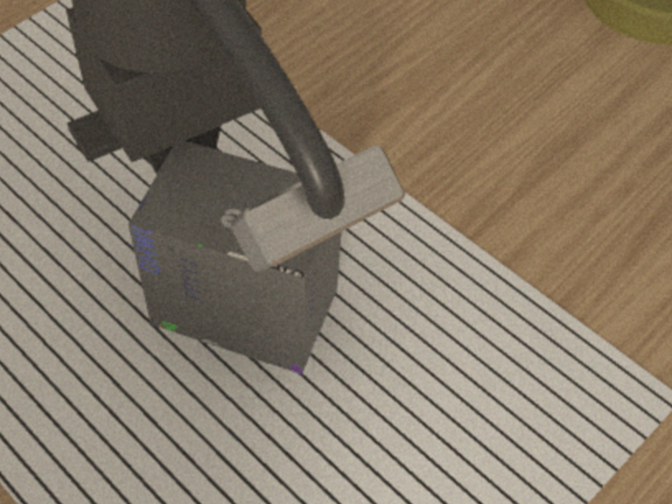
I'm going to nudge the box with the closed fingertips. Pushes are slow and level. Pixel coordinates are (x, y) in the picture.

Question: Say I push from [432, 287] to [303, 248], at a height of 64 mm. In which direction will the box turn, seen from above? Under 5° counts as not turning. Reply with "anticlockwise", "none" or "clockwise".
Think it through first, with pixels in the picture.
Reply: In the picture, it goes mostly left.
The center of mass is at [241, 260]. Projected to the push's height, it's at [239, 229].
The push's line passes through the center of mass.
Pushing left, through the center of mass, slides it with almost no turn.
Answer: none
